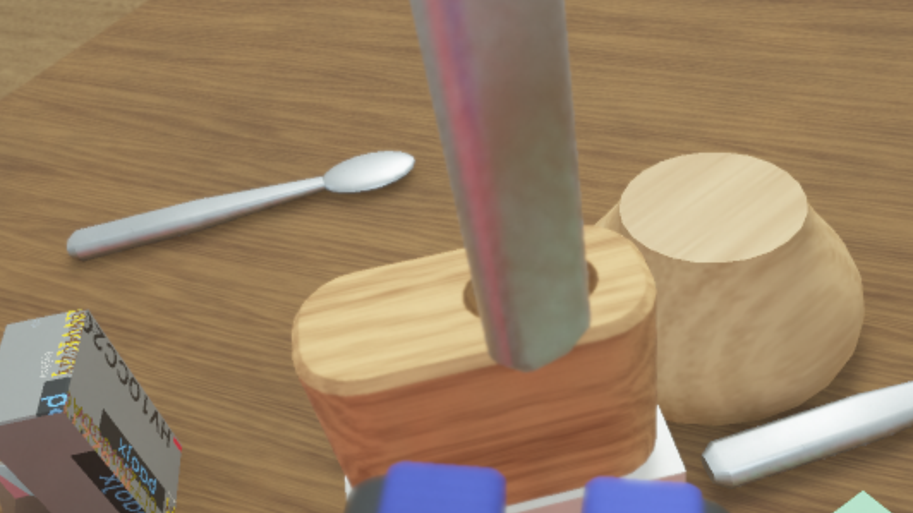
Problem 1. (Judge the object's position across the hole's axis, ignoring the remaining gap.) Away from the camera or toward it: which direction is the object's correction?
Away from the camera.
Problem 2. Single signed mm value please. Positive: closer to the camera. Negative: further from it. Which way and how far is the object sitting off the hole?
16
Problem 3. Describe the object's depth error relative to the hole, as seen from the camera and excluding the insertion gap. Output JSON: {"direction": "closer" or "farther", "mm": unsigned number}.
{"direction": "closer", "mm": 16}
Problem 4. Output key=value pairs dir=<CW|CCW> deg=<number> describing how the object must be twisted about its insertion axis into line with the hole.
dir=CW deg=20
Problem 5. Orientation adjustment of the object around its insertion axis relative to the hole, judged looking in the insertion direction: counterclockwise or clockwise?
clockwise
